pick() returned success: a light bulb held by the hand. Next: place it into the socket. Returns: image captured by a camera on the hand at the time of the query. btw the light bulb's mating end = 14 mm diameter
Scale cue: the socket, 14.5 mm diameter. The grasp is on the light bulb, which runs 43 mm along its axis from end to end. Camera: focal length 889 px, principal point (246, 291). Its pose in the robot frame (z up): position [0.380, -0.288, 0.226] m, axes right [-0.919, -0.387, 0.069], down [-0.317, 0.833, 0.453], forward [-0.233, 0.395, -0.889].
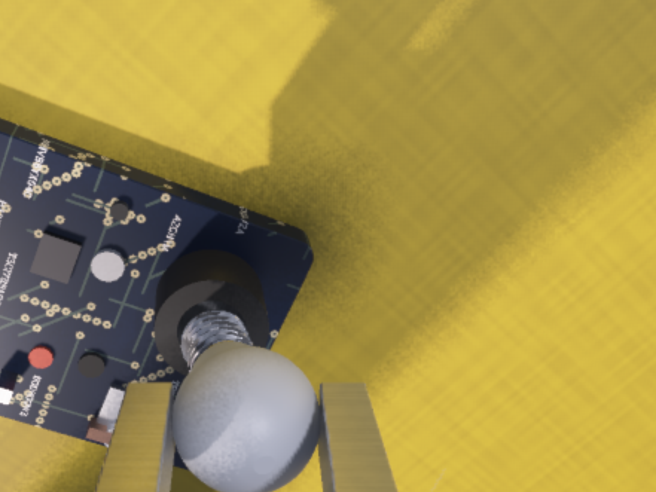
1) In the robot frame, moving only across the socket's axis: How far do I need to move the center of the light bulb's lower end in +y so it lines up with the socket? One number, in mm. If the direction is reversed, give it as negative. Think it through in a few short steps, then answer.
Move right ≈ -0.1 mm, along [-0.90, -0.43, 0.00]
Move away from the camera ≈ -0.7 mm, along [-0.43, 0.90, 0.00]
y: -0.1 × -0.43 + -0.7 × 0.9 = -0.6 mm
=> -0.6
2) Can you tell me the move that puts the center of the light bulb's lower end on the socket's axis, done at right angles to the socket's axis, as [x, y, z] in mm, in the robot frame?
[0.4, -0.6, 0.0]
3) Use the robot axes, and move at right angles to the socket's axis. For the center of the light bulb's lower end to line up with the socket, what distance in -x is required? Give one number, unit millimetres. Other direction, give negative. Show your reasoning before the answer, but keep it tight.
Move right ≈ -0.1 mm, along [-0.90, -0.43, 0.00]
Move away from the camera ≈ -0.7 mm, along [-0.43, 0.90, 0.00]
x: -0.1 × -0.9 + -0.7 × -0.43 = 0.4 mm
=> -0.4
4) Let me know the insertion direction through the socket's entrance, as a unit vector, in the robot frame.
[0.00, 0.00, -1.00]
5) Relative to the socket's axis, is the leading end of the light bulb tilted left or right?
Left
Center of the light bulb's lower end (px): (212, 337)
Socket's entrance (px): (211, 331)
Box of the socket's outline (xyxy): [176, 300, 246, 361]
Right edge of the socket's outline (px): (246, 329)
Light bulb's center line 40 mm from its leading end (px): (259, 453)
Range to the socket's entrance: 18.4 cm
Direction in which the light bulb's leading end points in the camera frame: [-0.23, -0.44, 0.87]
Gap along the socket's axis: 1.2 mm
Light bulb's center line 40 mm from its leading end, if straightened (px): (221, 458)
